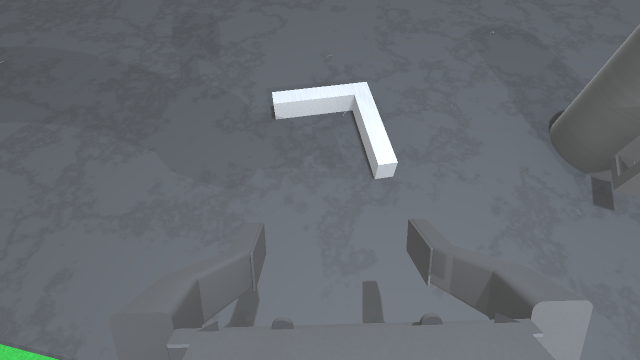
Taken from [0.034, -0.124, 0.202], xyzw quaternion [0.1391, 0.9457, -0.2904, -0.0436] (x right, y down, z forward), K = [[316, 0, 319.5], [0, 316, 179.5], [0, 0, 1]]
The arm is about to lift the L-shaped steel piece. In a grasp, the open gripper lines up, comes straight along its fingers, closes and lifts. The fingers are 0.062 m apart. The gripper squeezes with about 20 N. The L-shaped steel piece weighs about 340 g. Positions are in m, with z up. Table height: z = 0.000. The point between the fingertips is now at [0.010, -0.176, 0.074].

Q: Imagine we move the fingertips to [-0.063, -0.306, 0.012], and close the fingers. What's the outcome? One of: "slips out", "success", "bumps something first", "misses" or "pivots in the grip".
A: success
